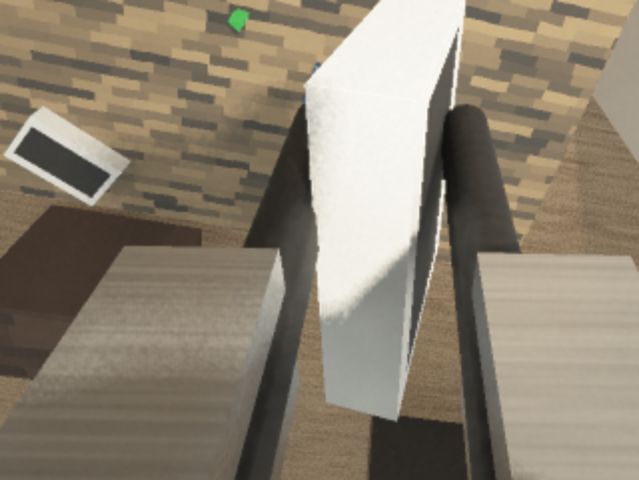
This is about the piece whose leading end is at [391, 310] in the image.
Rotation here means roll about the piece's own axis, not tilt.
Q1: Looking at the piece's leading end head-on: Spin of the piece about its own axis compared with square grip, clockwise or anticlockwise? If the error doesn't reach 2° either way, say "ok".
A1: Anticlockwise

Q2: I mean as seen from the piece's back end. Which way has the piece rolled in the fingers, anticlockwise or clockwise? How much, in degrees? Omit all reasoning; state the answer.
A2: 12° clockwise

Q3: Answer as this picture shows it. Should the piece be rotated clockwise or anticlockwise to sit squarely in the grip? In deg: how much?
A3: 12° anticlockwise

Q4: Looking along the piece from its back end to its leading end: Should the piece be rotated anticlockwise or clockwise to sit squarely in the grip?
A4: Anticlockwise
